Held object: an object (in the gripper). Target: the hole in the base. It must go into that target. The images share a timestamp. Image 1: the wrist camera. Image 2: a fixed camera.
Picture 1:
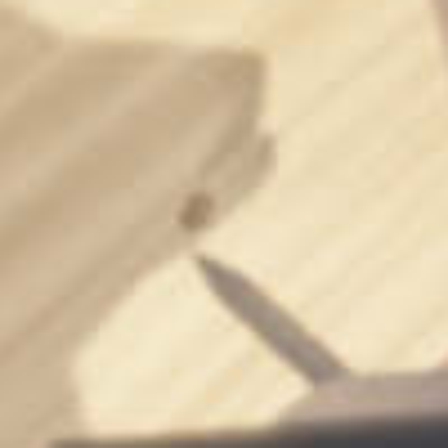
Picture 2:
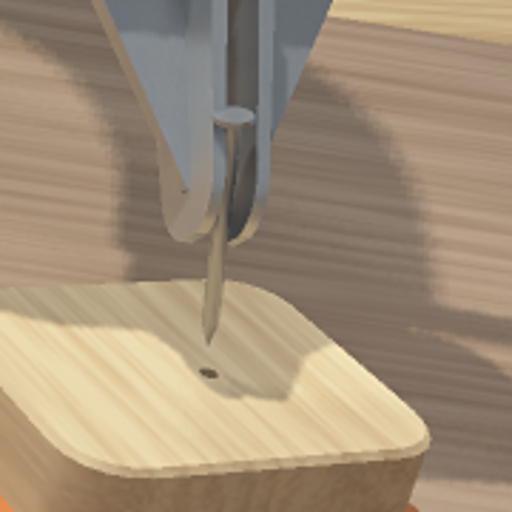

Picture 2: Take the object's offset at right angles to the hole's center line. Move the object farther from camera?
No
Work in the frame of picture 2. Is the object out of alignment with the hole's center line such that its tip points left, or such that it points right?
Right
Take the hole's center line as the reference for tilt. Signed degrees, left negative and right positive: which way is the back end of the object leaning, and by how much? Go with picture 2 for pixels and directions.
-8.5°
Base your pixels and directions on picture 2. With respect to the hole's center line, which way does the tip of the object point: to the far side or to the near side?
Far side
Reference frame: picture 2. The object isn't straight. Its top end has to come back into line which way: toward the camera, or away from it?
away
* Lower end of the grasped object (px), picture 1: [192, 253]
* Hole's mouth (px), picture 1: [197, 211]
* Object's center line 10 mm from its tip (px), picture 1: [275, 327]
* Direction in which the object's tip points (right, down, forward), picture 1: [-0.69, -0.63, 0.34]
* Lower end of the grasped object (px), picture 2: [207, 344]
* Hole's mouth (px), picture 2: [209, 373]
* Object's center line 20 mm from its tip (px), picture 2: [219, 242]
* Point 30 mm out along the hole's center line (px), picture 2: [255, 217]
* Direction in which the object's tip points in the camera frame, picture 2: [0.02, 0.86, 0.51]
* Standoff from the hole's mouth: 3.8 mm
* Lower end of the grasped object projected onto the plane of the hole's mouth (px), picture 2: [202, 363]
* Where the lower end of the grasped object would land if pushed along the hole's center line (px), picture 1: [163, 232]
